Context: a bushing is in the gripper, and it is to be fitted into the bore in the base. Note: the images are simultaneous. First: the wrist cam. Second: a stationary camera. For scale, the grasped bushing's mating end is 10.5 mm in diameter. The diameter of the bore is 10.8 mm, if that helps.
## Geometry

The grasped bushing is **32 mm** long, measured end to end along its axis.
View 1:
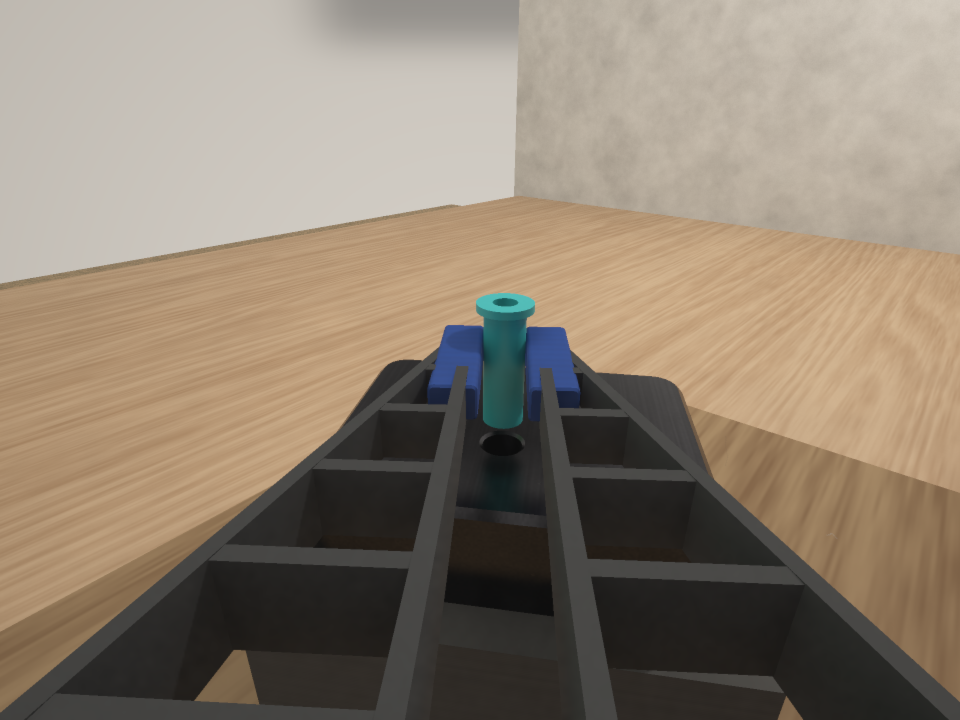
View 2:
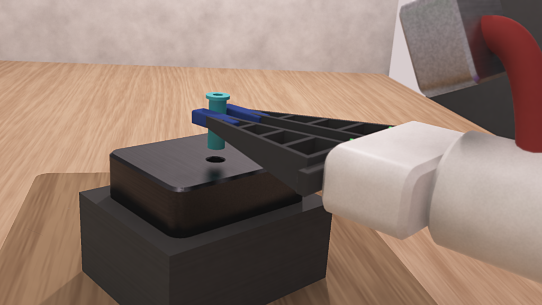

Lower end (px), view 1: (502, 418)
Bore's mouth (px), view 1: (502, 442)
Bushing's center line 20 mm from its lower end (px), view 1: (504, 348)
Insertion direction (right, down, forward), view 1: [0.00, 0.91, 0.42]
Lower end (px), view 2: (216, 147)
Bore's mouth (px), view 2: (215, 159)
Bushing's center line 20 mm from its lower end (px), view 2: (217, 114)
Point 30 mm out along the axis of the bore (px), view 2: (217, 111)
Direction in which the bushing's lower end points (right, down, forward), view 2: [-0.06, 0.95, 0.31]
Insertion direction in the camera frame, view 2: [-0.06, 0.95, 0.31]
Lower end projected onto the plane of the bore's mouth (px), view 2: (215, 159)
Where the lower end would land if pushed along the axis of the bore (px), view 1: (502, 442)
